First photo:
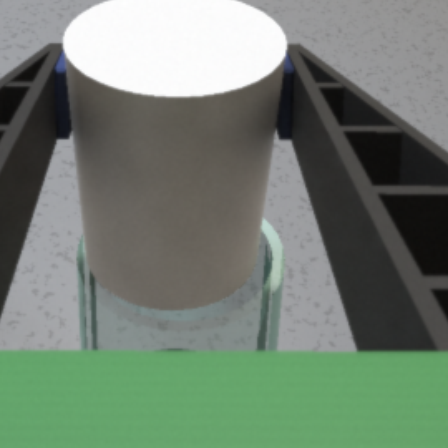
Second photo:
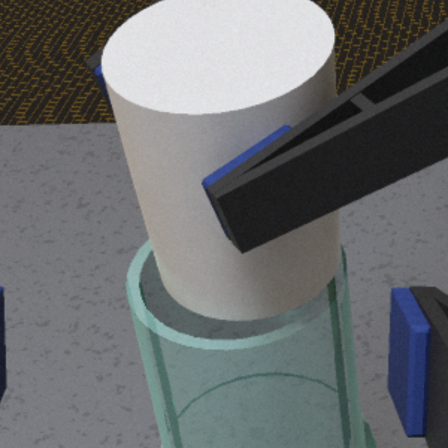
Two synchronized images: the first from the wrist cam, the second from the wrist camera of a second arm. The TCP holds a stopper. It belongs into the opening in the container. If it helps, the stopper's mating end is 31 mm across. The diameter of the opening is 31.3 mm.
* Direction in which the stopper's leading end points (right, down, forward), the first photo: [-0.01, 0.90, 0.43]
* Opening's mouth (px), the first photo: [180, 251]
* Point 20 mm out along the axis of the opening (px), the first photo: [183, 155]
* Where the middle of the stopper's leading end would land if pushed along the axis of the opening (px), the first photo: [171, 260]
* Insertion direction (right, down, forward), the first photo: [-0.01, 0.90, 0.43]
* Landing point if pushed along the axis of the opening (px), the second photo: [251, 271]
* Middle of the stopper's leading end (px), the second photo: [249, 257]
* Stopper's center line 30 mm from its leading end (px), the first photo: [174, 92]
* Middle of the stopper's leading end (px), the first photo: [171, 246]
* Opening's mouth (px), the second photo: [235, 271]

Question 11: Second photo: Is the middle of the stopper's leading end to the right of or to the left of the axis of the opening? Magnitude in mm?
Right, 3 mm
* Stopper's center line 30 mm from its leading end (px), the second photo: [225, 101]

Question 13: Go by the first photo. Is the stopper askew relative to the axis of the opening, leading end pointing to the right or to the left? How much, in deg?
0°

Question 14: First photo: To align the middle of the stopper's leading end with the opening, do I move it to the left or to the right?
Right

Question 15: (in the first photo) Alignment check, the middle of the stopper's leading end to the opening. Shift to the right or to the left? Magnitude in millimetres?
Right, 2 mm
